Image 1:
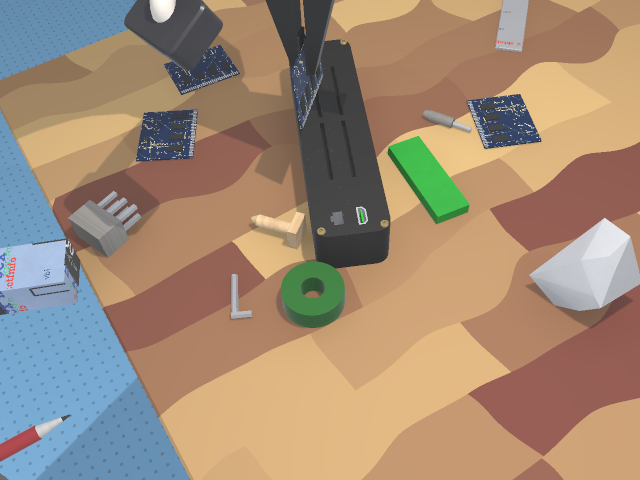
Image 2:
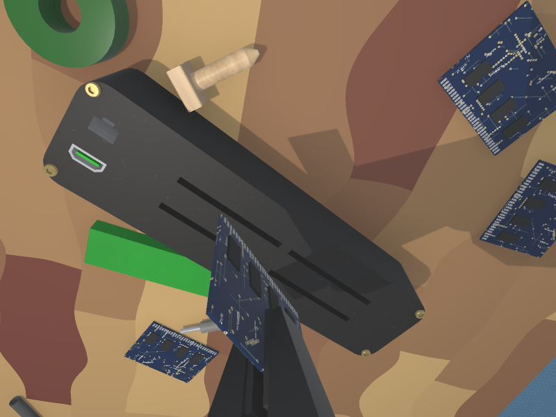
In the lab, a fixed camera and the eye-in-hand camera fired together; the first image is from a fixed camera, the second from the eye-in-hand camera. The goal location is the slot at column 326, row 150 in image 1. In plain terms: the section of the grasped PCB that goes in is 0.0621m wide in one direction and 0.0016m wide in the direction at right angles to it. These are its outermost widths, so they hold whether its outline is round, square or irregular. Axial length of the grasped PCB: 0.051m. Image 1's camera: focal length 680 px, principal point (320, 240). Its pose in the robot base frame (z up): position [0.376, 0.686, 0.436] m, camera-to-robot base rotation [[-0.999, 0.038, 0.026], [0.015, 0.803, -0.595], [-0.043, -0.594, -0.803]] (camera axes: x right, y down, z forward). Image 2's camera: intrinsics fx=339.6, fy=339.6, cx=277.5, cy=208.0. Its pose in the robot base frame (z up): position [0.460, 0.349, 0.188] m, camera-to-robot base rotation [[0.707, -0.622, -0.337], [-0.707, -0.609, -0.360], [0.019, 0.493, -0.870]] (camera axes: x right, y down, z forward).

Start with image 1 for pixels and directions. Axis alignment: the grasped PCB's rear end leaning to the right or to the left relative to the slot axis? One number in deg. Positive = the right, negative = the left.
-4

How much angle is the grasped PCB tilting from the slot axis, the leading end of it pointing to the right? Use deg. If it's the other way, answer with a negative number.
4

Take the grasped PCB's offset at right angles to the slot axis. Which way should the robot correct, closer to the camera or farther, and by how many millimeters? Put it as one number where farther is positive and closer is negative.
-14.2 mm

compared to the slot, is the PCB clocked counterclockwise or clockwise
clockwise

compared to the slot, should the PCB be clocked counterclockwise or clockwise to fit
counterclockwise

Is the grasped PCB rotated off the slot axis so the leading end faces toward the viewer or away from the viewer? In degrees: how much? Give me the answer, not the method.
1° toward

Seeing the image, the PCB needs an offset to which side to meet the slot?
The right

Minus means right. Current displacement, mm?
8.7 mm
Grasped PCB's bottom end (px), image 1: (312, 101)
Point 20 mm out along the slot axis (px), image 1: (325, 132)
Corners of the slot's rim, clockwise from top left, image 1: (319, 123), (323, 122), (333, 179), (329, 180)
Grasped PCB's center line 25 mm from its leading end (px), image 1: (308, 76)
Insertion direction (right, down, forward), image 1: [0.04, 0.59, 0.80]
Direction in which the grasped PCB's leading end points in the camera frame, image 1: [0.12, 0.61, 0.78]
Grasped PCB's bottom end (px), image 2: (262, 269)
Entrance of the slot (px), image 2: (232, 214)
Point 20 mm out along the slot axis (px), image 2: (228, 236)
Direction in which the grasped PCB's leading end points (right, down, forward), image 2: [-0.09, -0.46, 0.88]
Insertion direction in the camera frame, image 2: [-0.02, -0.49, 0.87]
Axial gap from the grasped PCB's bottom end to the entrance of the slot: 40.1 mm
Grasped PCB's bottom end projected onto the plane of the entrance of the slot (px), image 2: (263, 219)
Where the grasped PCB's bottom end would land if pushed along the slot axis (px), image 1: (314, 138)
